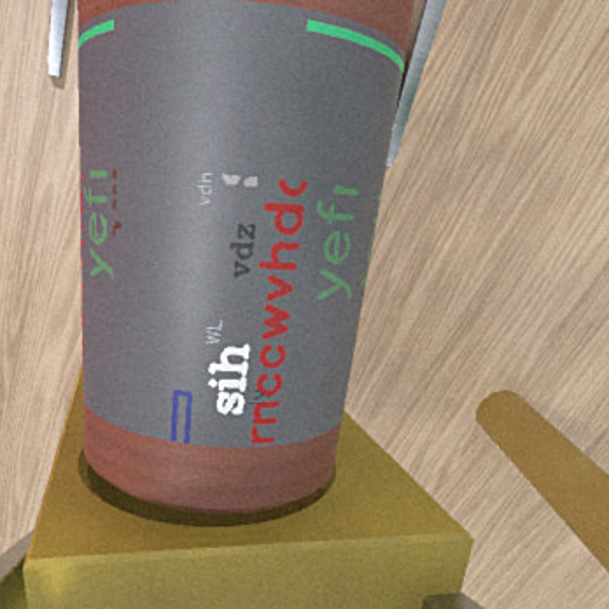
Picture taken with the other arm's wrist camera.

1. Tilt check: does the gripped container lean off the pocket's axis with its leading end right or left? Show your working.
Leading end at [208, 453]
50 mm back along its center line: [227, 211]
If it were straight, that would be at [215, 210]
The difference has a component of 12.6 px right
At about 5.39 px/mm, that's 12.6 / 5.39 = 2.3 mm
Its tail end leans asin(2.3 / 50) = 3° that way, so its leading end points left
Answer: left
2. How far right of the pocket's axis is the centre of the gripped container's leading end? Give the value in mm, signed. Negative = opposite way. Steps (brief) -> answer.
Leading end at [208, 453], pocket at [207, 454]
Gap along the axis ≈ 3.4 mm
Pushed straight in, it lands at [208, 467]
Its miss has a component of 1.5 px right
Scale that way ≈ 4.37 px/mm
Offset = 1.5 / 4.37 = 0.3 mm
Answer: 0.3
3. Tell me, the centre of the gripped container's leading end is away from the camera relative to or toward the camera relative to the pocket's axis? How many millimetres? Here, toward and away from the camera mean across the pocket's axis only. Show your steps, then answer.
Leading end at [208, 453], pocket at [207, 454]
Gap along the axis ≈ 3.4 mm
Pushed straight in, it lands at [208, 467]
Its miss has a component of 12.8 px toward the camera
Scale that way ≈ 1.99 px/mm
Offset = 12.8 / 1.99 = 6.4 mm
Answer: toward, 6.4 mm
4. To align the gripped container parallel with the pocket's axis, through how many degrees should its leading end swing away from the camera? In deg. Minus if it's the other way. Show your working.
If it were straight, the gripped container would be seen about 64° from end-on
It's seen about 65° from end-on
Its tail end leans 65 - 64 = 1° away from the camera, so its leading end points toward the camera
Answer: 1
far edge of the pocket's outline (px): [208, 411]
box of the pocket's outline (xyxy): [87, 411, 327, 520]
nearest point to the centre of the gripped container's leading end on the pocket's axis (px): [207, 441]
